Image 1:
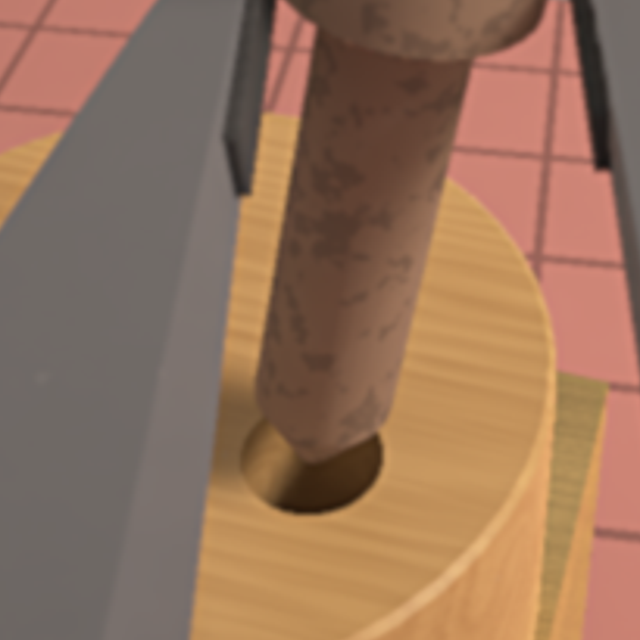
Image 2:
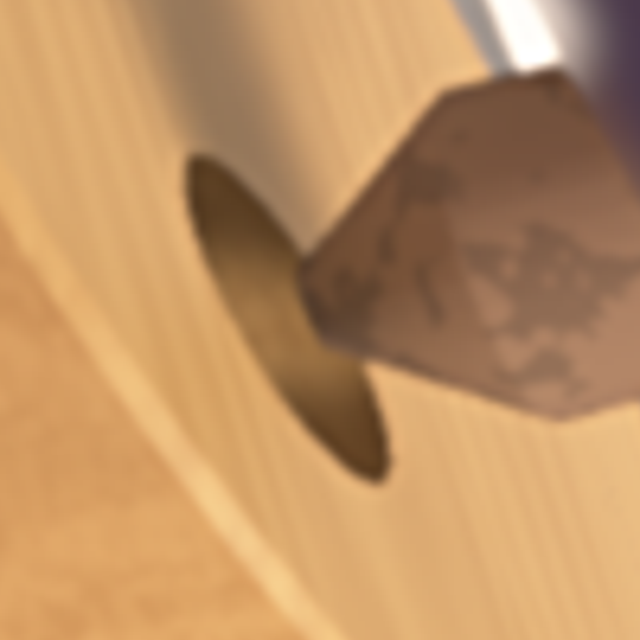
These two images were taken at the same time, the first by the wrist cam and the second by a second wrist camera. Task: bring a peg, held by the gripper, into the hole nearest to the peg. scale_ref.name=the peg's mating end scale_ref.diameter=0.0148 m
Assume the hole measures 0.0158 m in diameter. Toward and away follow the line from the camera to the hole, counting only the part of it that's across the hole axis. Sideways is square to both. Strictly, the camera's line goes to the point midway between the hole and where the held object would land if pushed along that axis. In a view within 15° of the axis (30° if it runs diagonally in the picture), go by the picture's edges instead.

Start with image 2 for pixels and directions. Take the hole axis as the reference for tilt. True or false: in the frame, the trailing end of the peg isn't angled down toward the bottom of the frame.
False
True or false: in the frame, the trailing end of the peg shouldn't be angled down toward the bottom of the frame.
True
